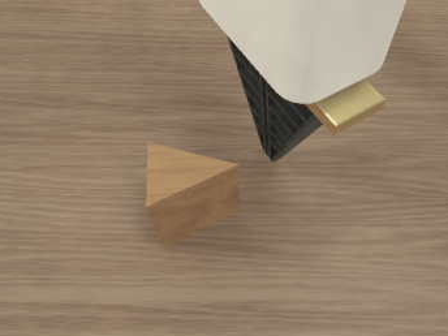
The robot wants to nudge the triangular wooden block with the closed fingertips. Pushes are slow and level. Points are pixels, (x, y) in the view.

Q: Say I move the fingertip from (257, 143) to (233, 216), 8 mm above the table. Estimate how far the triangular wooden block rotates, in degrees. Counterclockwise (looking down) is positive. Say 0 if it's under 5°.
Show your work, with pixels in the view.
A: In the view, it goes mostly down.
The center of mass is at (183, 194). Projected to the push's height, it's at (186, 207).
The push's line passes right of the center of mass.
Pushing down, right of the center of mass, turns it clockwise.
Answer: -30
